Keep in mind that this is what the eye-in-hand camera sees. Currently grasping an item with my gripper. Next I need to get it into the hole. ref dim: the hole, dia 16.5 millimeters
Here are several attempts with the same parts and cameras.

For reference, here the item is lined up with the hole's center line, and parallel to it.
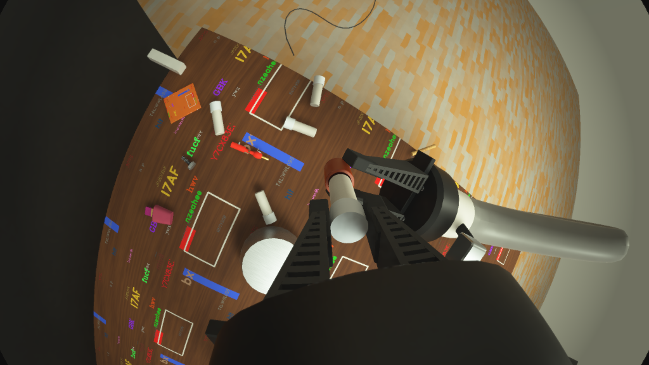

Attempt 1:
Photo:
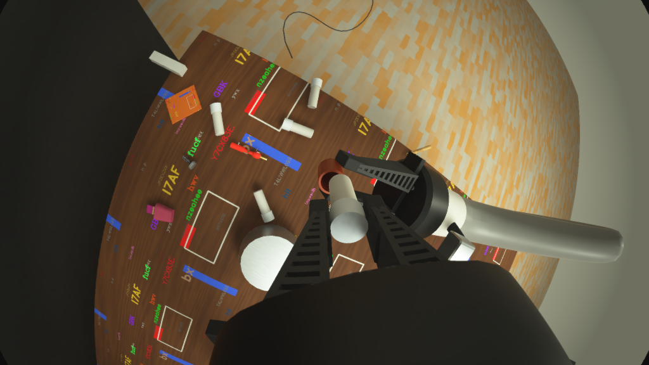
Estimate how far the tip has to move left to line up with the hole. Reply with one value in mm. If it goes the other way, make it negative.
5.5
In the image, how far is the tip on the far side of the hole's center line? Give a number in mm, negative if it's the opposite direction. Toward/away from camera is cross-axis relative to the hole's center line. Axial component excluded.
-2.9
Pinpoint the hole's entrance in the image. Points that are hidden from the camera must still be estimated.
(331,182)
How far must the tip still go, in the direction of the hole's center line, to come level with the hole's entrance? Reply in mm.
11.9 mm

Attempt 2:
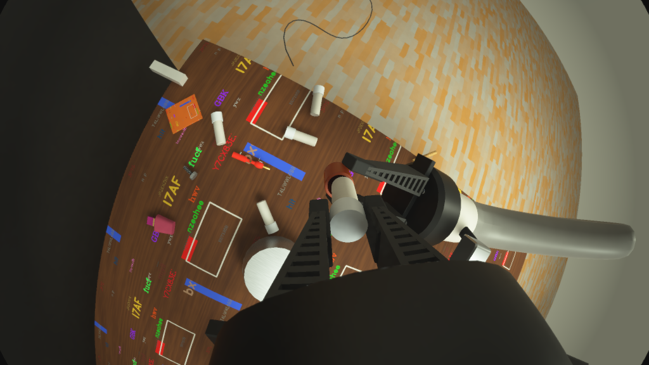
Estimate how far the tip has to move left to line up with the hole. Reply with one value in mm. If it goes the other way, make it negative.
2.1
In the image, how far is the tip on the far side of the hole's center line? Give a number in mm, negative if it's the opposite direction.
0.9
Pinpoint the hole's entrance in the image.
(339,186)
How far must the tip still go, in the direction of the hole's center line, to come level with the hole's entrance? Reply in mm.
0.4 mm

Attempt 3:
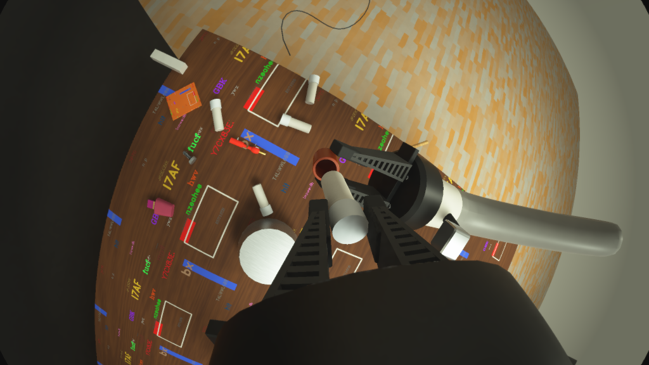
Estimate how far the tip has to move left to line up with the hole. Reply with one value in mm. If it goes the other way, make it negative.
3.4
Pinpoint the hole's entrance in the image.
(326,169)
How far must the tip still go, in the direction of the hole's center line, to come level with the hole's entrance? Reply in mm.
21.2 mm

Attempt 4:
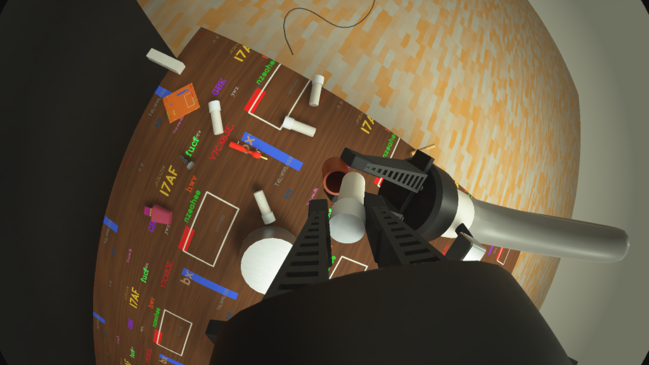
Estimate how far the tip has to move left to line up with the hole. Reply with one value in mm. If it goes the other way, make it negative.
10.7
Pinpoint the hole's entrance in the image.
(337,182)
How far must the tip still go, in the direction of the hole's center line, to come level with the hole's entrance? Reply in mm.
1.6 mm

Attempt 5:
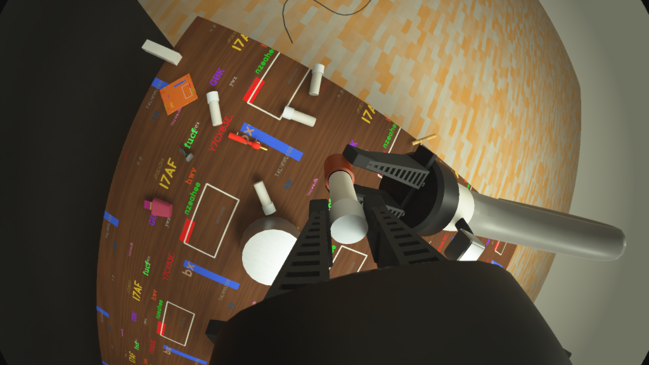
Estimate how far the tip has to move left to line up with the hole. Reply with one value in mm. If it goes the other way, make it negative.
0.0
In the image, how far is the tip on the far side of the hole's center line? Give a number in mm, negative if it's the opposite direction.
-0.2
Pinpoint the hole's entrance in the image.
(339,180)
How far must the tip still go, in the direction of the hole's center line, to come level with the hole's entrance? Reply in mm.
0.1 mm
